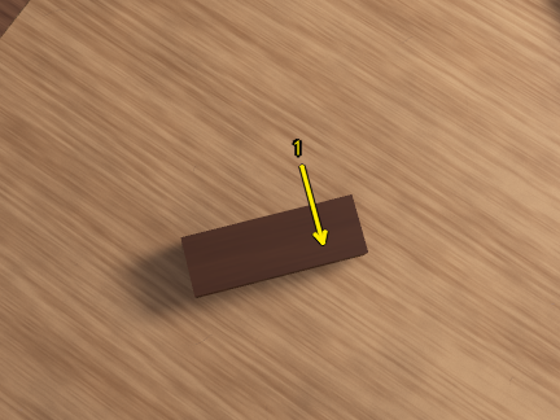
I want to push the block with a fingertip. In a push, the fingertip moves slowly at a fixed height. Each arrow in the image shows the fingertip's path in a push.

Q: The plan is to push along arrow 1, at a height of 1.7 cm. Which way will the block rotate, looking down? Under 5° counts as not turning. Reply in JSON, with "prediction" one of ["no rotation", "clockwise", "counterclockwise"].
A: {"prediction": "clockwise"}
